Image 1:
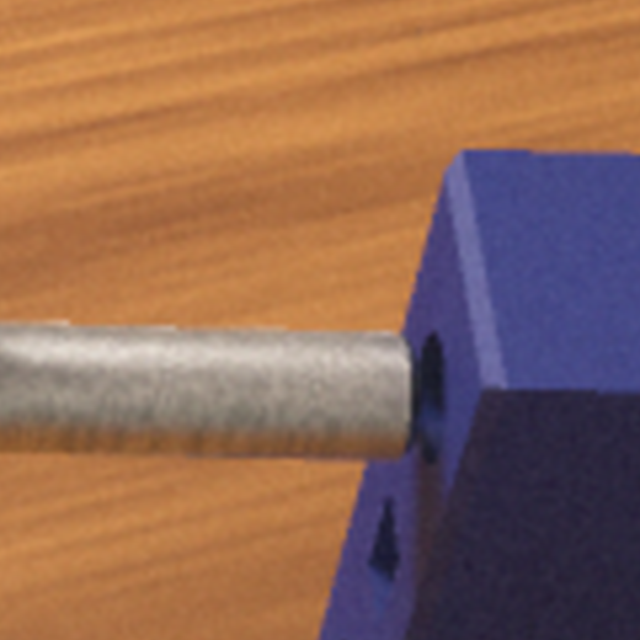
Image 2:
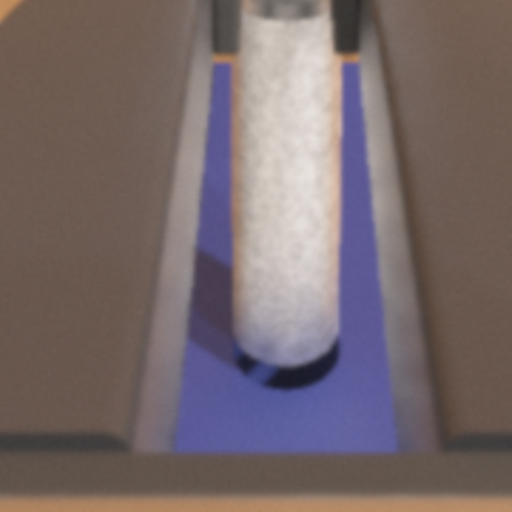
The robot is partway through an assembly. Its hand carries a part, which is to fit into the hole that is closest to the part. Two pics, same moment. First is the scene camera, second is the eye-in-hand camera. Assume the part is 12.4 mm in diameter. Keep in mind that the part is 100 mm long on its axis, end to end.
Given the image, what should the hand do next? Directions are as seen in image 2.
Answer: It's lined up and straight, so slide it straight in.
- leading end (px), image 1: (409, 397)
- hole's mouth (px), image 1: (431, 398)
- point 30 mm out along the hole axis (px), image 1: (118, 391)
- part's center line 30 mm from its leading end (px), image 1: (96, 389)
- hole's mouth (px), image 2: (286, 348)
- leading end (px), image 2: (285, 333)
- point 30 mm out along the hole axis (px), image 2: (286, 121)
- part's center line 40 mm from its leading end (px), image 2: (286, 24)
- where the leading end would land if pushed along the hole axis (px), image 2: (285, 349)
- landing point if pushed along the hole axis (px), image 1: (431, 397)
